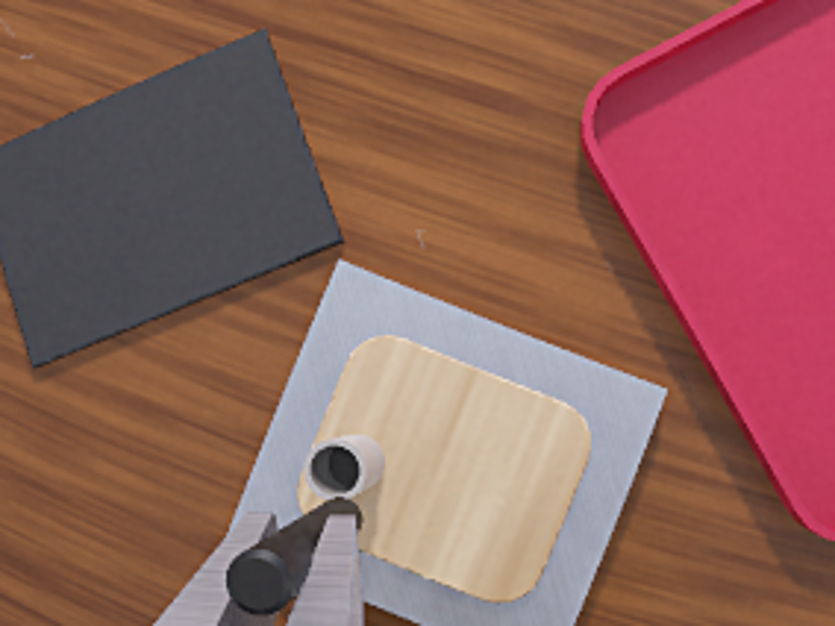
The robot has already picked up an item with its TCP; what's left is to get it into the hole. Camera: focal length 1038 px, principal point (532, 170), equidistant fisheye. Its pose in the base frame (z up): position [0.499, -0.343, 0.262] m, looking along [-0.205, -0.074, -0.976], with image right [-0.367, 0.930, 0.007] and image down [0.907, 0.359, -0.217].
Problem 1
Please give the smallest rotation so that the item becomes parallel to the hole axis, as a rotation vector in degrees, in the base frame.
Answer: [2, 0, 0]

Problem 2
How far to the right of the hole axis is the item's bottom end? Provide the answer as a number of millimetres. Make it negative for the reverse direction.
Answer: +4.7

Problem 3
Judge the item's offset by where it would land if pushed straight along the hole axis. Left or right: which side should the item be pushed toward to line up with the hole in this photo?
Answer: left

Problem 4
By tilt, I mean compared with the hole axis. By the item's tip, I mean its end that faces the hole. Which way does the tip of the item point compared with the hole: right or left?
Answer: Left

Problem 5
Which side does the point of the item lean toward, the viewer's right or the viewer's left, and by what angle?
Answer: The viewer's left, 1.7°

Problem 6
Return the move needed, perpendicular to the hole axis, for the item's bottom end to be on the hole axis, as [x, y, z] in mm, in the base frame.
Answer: [-5.4, -7.1, 0.0]

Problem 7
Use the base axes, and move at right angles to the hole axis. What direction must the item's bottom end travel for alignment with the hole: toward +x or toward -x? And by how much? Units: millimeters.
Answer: -x, 5.4 mm

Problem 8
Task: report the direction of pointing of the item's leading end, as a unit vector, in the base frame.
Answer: [0.01, -0.03, -1.00]

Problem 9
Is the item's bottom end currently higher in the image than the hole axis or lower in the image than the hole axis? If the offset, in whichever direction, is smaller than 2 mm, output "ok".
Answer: Lower

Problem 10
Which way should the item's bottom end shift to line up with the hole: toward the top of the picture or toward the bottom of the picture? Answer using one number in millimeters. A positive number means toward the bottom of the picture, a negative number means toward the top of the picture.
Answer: -7.6

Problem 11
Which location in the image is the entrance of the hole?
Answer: (334, 470)

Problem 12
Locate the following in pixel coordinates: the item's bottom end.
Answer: (355, 507)

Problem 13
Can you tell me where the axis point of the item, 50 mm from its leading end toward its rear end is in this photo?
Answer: (315, 538)

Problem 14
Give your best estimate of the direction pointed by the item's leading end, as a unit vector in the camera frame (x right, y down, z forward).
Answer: [-0.04, 0.21, 0.98]

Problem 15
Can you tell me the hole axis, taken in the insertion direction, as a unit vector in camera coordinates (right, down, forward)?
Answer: [-0.01, 0.22, 0.98]

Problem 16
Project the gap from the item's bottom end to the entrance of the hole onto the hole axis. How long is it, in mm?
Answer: Can't tell exactly when looking along the axis: about 0 to 10 mm. A look from the side would settle it.

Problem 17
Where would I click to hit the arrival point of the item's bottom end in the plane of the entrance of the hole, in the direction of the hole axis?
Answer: (356, 506)

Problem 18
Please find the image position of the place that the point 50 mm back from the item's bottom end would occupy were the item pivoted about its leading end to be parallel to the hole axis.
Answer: (306, 537)

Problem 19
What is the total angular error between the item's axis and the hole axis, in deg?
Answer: 1.7 degrees

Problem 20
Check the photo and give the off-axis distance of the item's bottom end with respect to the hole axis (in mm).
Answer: 8.9 mm
